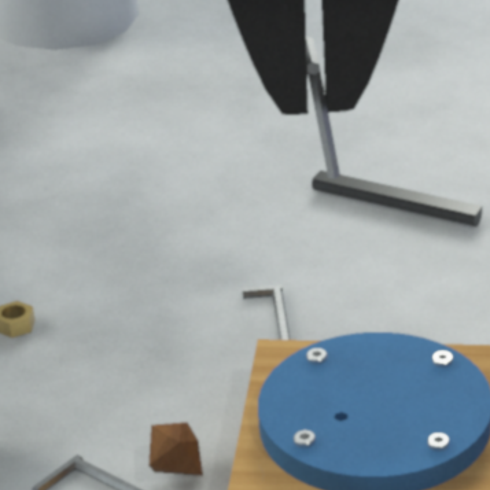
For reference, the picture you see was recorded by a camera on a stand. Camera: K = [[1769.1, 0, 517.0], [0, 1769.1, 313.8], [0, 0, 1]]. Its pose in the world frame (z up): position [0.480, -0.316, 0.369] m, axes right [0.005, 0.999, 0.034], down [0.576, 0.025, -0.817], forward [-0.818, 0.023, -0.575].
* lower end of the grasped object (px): (334,175)
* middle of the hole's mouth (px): (341,416)
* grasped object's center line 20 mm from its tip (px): (322,117)
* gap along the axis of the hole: 89.5 mm
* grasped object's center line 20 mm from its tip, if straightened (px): (332,114)
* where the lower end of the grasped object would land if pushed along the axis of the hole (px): (341,416)
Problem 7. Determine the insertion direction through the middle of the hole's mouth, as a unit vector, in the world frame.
[0.00, 0.00, -1.00]
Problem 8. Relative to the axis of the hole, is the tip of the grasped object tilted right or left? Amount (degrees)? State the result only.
8° right
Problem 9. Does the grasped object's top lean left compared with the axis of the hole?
yes
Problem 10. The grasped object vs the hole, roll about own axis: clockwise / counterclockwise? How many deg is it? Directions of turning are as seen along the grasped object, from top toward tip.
Unclear from this view: probably between 3° counterclockwise and 43° counterclockwise. A closer look or another angle would help.
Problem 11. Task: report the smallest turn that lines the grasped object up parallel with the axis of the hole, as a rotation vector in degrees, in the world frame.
[-8, -3, 0]
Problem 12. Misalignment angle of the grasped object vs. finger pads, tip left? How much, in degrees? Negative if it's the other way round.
-8
